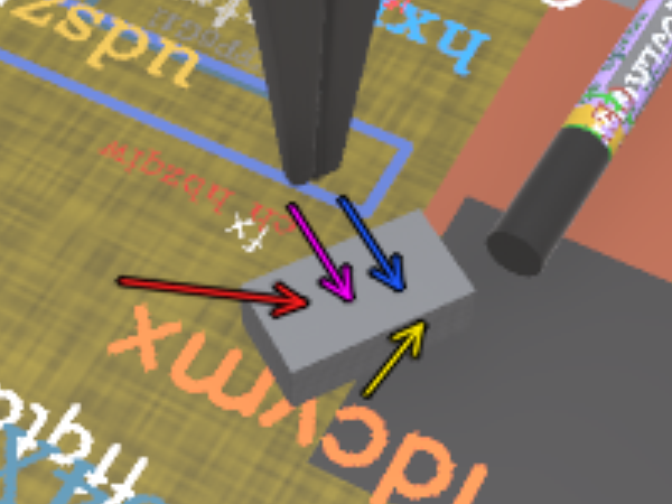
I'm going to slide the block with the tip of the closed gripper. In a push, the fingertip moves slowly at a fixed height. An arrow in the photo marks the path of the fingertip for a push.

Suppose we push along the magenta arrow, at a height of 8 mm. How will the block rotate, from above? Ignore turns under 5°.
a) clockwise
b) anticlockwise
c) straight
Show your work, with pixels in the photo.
The push goes from (291, 206) to (349, 297).
In the photo, it goes mostly down.
The center of mass is at (356, 307).
The push's line passes through the center of mass.
Pushing down, through the center of mass, slides it with almost no turn.
Answer: c
